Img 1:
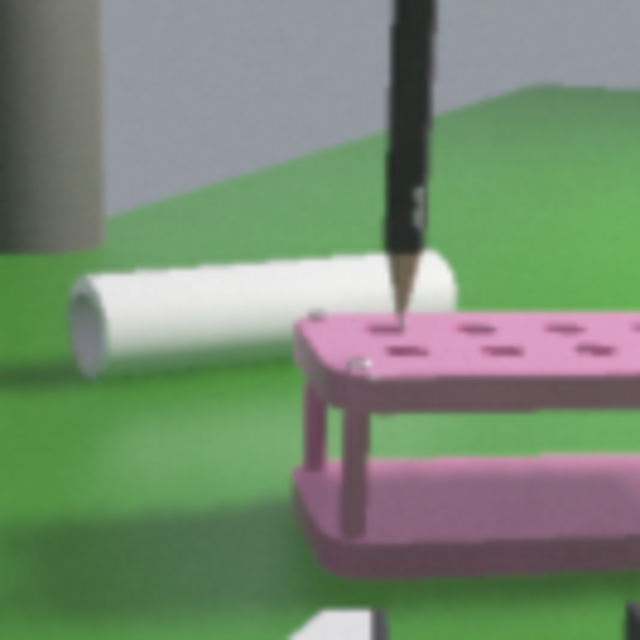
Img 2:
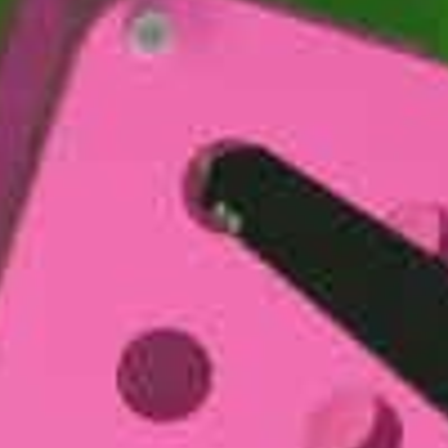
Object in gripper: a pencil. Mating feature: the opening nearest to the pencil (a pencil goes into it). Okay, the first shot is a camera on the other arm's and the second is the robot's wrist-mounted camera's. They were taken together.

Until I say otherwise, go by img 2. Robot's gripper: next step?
Move the pencil 3.8 mm to the right and 3.6 mm toward the bottom of the picture. Then slide it straight in.
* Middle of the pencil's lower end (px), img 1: (400, 330)
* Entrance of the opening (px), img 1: (405, 351)
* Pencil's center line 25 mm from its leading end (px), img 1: (407, 186)
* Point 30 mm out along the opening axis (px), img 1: (414, 183)
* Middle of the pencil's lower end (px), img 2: (203, 158)
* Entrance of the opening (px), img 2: (230, 187)
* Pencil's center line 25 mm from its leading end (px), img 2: (285, 219)
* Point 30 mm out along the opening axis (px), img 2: (338, 271)
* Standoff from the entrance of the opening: 5.0 mm
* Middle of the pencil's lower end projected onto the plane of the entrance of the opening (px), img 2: (188, 147)
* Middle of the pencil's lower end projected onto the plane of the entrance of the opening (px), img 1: (399, 357)

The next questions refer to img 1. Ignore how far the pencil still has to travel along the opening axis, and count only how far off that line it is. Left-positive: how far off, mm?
1.1 mm

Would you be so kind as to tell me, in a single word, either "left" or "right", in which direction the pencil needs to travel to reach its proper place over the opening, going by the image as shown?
right
